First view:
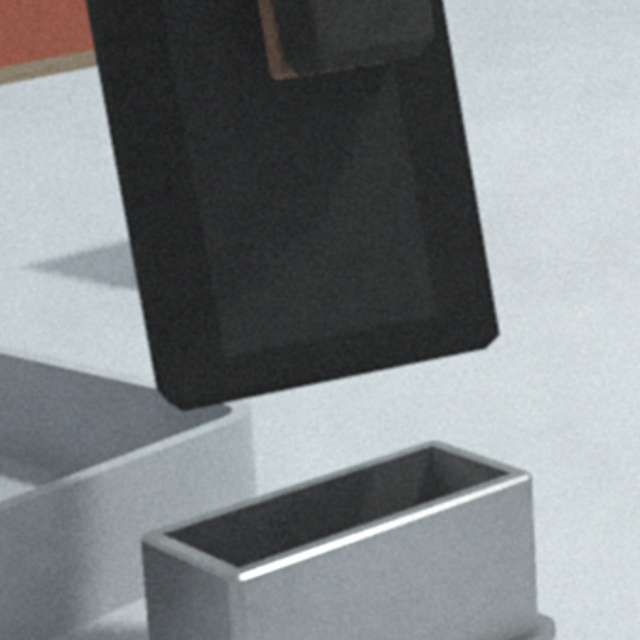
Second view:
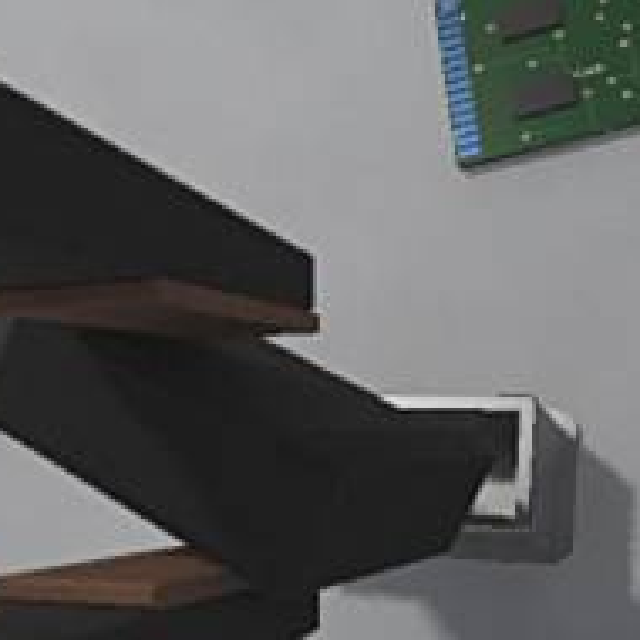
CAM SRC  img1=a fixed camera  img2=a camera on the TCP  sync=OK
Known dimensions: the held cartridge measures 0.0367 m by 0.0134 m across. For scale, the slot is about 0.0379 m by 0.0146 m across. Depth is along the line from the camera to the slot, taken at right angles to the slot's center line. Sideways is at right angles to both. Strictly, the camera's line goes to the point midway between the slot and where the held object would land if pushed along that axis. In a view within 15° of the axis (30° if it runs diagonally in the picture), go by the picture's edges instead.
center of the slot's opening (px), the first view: [342, 502]
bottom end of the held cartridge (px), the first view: [329, 375]
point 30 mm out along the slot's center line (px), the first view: [326, 245]
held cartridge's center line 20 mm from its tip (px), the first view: [298, 198]
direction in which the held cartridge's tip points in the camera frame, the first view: [0.16, 0.98, 0.07]
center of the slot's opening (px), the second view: [381, 457]
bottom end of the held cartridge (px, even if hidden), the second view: [350, 437]
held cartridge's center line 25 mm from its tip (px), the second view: [276, 437]
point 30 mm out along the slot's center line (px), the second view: [307, 412]
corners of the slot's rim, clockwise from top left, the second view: [262, 404], [521, 409], [515, 516], [252, 502]
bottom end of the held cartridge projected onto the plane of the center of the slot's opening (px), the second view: [385, 458]
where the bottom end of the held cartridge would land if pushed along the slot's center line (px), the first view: [338, 503]
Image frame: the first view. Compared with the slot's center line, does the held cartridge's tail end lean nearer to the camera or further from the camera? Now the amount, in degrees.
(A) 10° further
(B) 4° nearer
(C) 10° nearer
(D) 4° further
A
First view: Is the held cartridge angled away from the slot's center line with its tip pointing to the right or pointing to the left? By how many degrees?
6° right
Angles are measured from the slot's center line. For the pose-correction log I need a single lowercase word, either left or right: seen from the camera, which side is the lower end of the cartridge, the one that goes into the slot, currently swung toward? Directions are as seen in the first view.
right
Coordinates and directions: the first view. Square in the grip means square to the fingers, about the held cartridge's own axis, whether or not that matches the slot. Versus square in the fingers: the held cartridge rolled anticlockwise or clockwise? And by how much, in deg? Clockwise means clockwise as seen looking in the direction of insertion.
28° clockwise
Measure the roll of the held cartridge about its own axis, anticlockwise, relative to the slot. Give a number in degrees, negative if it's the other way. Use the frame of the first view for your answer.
-26
